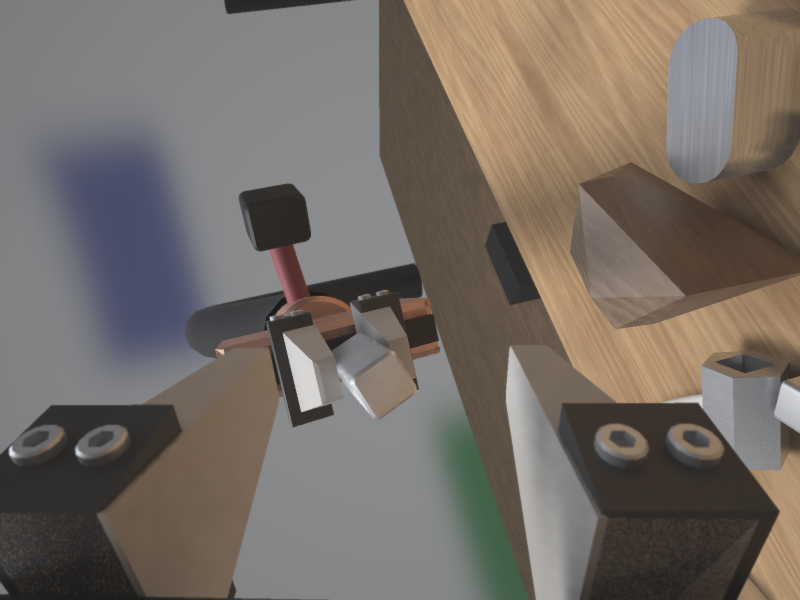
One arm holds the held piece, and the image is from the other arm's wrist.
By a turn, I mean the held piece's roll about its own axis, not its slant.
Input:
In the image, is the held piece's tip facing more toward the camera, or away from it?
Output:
toward
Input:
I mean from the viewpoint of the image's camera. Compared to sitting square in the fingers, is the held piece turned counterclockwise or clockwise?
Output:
counterclockwise
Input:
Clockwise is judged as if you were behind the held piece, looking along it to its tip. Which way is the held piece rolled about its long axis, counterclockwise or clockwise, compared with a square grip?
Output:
clockwise
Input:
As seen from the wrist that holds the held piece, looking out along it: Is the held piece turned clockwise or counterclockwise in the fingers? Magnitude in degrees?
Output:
20 deg clockwise
